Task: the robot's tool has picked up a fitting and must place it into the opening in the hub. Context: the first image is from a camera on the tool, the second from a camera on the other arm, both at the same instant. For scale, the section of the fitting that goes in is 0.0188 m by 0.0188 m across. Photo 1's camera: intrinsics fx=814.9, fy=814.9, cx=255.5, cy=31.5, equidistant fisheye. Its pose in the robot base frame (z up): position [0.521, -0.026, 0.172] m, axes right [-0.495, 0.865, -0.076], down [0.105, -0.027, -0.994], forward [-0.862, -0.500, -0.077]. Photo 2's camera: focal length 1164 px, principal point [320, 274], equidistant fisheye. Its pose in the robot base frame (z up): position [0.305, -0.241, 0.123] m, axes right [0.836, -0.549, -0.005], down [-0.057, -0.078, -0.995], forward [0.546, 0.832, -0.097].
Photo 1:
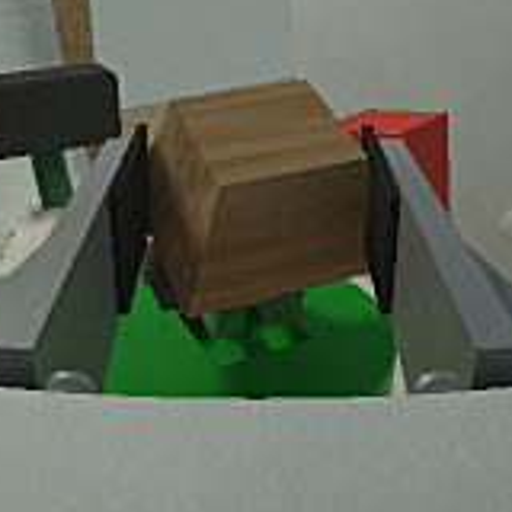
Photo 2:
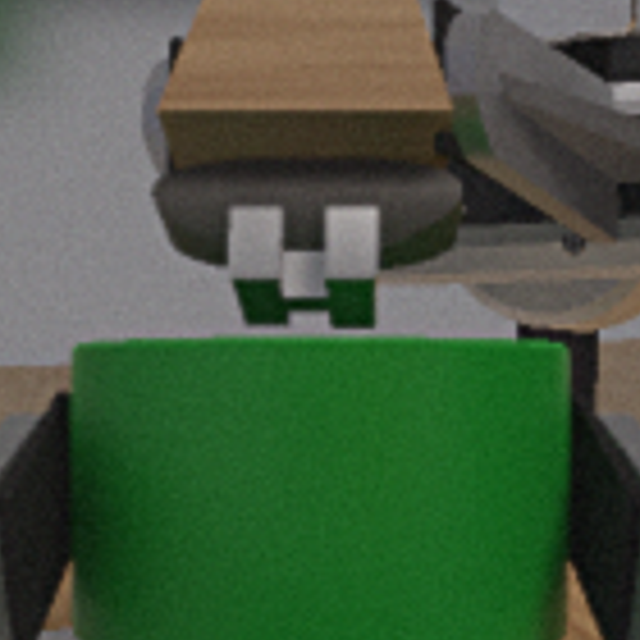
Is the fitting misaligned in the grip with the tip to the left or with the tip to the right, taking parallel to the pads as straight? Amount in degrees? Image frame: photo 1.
left, 7.0 degrees
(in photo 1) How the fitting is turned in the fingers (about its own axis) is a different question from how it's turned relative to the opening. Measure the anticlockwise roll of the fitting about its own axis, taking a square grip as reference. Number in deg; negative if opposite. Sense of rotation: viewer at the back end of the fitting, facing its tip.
23.2
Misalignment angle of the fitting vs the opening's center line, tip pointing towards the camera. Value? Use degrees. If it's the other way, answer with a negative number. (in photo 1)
-15.9
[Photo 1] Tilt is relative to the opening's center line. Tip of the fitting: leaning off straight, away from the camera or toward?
Away
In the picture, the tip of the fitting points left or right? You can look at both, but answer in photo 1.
left
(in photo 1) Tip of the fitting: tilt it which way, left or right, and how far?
6.3° to the right
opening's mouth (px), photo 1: [242, 325]
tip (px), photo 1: [238, 299]
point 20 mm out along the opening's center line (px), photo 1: [242, 244]
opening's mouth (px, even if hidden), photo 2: [307, 347]
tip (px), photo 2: [306, 304]
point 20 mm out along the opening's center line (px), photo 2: [307, 198]
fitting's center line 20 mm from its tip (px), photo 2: [310, 169]
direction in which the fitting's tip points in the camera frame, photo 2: [-0.02, 0.92, -0.39]
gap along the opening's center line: 5.6 mm
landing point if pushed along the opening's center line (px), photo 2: [306, 346]
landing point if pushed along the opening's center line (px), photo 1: [238, 320]
